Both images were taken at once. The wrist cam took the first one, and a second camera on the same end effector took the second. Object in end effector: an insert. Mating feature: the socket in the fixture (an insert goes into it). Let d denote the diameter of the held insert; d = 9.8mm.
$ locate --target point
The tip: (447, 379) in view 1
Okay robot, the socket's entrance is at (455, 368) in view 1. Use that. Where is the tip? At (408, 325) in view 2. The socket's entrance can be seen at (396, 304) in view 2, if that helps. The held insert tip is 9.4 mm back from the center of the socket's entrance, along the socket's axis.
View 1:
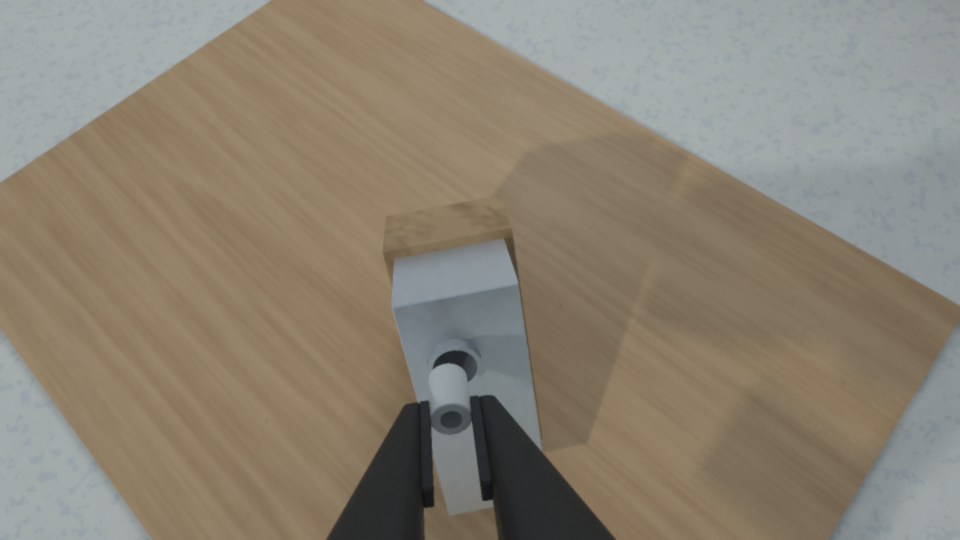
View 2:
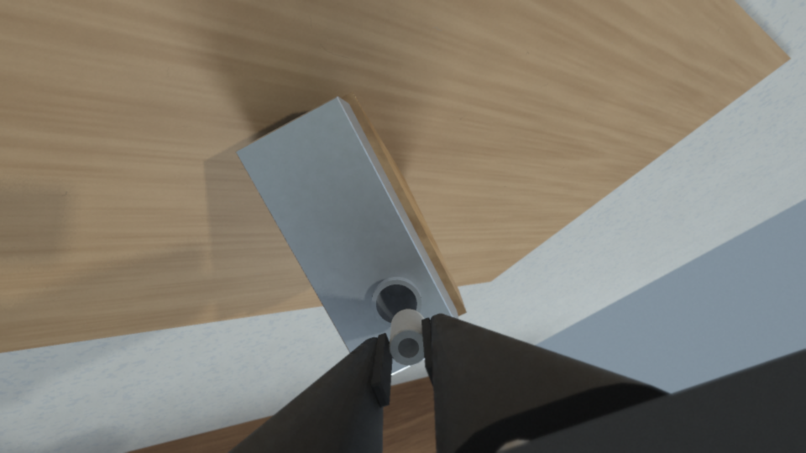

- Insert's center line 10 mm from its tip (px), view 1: (450, 405)
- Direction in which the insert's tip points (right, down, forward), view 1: [-0.11, -0.47, 0.88]
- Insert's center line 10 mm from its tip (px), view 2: (408, 340)
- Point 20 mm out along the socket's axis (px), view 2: (394, 329)
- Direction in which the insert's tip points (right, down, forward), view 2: [0.00, -0.17, 0.99]
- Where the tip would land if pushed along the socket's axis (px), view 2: (408, 314)
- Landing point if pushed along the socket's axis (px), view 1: (445, 357)
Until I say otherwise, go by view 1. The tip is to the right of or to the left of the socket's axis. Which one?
Left
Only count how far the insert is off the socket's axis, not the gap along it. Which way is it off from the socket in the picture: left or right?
Left
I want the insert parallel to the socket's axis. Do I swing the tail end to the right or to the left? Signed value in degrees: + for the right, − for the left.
0
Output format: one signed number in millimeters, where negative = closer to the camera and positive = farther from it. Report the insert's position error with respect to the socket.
-4.2
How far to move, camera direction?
4.2 mm away from the camera.
